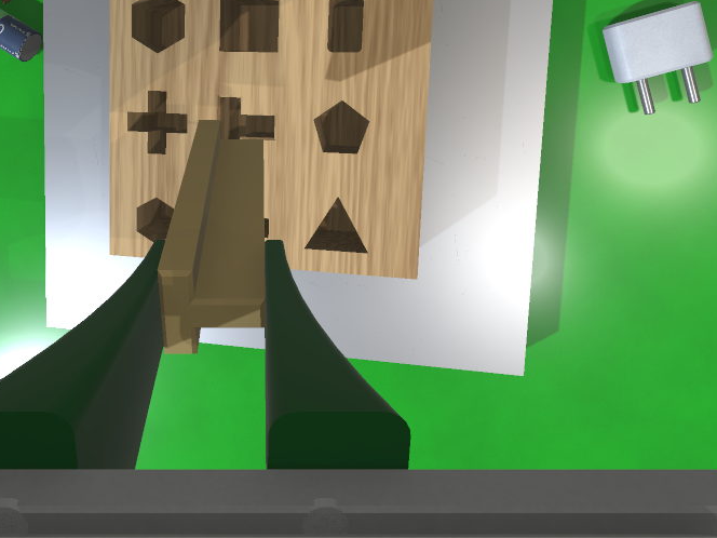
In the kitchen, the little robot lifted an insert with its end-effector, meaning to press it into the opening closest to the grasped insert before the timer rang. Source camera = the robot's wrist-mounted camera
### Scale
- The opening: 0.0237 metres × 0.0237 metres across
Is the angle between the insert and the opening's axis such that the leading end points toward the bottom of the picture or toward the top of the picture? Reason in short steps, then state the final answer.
Leading end at [232, 148]
50 mm back along its center line: [223, 220]
If it were straight, that would be at [189, 164]
The difference has a component of 57.5 px toward the bottom of the picture
At about 3.69 px/mm, that's 57.5 / 3.69 = 15.6 mm
Its rear end leans asin(15.6 / 50) = 18° that way, so its leading end points toward the top of the picture
Answer: up

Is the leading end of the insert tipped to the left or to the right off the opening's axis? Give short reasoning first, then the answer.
Leading end at [232, 148]
50 mm back along its center line: [223, 220]
If it were straight, that would be at [189, 164]
The difference has a component of 30.3 px to the right
At about 3.62 px/mm, that's 30.3 / 3.62 = 8.4 mm
Its rear end leans asin(8.4 / 50) = 10° that way, so its leading end points to the left
Answer: left

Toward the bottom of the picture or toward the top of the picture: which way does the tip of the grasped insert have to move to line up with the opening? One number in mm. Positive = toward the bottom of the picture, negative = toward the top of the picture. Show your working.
Leading end at [232, 148], opening at [246, 126]
Gap along the axis ≈ 44.9 mm
Pushed straight in, it lands at [256, 139]
Its miss has a component of 13.2 px toward the bottom of the picture
Scale that way ≈ 2.36 px/mm
Offset = 13.2 / 2.36 = 5.6 mm
Answer: -5.6

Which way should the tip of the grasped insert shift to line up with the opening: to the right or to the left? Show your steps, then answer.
Leading end at [232, 148], opening at [246, 126]
Gap along the axis ≈ 44.9 mm
Pushed straight in, it lands at [256, 139]
Its miss has a component of 9.5 px to the right
Scale that way ≈ 2.32 px/mm
Offset = 9.5 / 2.32 = 4.1 mm
Answer: left
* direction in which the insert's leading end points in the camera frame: [0.00, -0.40, 0.91]
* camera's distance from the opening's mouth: 25.0 cm
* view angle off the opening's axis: 12 deg
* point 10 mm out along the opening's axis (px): [241, 127]
